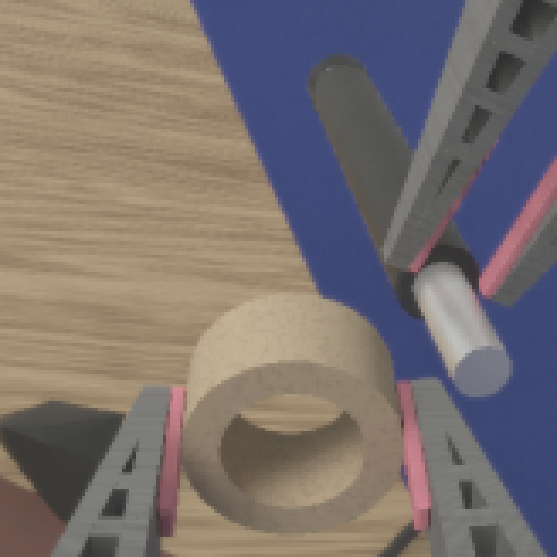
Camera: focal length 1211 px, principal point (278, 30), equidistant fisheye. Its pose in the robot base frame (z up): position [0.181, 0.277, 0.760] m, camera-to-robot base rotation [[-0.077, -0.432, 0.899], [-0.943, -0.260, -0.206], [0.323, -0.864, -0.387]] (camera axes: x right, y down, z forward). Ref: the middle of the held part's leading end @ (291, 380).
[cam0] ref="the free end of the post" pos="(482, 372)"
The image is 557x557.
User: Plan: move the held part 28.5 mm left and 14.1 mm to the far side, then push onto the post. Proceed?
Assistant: No. That move goes the wrong way. Tilt the held part's tail end 6.7° right, pivoting on its leading end. Shift the held part 28.5 mm right and 14.1 mm to the far side. Then push it straight on.
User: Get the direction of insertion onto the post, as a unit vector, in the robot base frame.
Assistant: [0.99, 0.00, -0.15]
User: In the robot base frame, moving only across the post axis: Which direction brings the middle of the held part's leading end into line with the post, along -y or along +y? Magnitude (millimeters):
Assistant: 31.2 mm -y
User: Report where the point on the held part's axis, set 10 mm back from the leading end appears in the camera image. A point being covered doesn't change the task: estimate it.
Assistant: (291, 418)
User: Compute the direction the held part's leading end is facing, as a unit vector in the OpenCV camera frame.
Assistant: [0.00, -0.31, 0.95]
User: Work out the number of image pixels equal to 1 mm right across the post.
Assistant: 6.2
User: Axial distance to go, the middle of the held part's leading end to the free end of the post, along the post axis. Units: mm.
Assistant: 3.3 mm
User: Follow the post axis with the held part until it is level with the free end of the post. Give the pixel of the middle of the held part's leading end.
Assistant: (288, 368)
